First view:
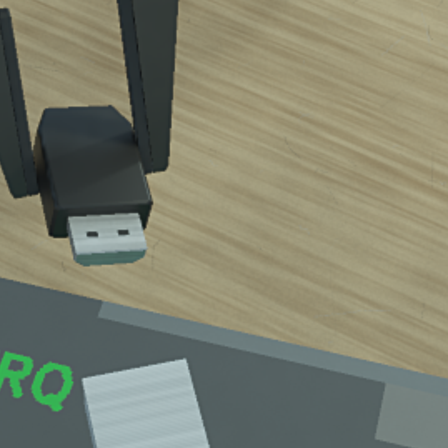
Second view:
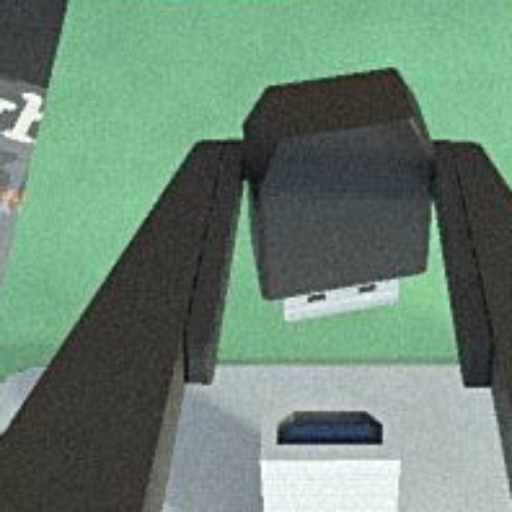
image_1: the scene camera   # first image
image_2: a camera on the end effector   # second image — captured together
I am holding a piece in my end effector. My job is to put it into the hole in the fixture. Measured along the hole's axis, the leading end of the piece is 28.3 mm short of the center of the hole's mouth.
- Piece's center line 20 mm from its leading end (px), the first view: (90,177)
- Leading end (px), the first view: (110,258)
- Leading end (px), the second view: (337,297)
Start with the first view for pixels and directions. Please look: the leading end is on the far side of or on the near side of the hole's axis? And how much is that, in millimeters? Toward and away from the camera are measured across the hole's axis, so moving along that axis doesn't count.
Far side, 2 mm
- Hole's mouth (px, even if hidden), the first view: (134,382)
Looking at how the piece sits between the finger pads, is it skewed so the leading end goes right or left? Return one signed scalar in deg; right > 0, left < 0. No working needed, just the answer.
0
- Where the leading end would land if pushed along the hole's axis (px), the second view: (337,416)
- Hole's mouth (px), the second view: (329,427)
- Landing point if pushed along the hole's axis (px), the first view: (141,385)
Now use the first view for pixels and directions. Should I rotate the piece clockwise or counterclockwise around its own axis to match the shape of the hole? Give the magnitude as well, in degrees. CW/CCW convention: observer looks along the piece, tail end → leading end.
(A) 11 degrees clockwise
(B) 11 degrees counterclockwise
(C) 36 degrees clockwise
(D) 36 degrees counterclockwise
A
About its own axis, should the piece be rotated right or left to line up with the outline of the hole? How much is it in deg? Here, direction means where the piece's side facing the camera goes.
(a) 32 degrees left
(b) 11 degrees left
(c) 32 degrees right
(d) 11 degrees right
b
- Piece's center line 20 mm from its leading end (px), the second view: (337,195)
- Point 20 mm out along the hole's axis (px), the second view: (329,347)
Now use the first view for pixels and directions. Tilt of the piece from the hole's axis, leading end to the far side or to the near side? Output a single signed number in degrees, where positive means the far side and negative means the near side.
0
